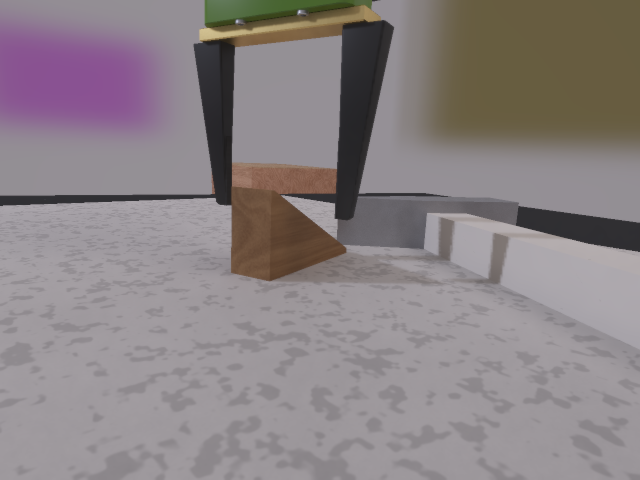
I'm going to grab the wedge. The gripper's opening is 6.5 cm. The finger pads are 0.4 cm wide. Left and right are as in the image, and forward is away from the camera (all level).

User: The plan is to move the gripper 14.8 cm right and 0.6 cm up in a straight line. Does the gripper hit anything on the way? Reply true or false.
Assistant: false
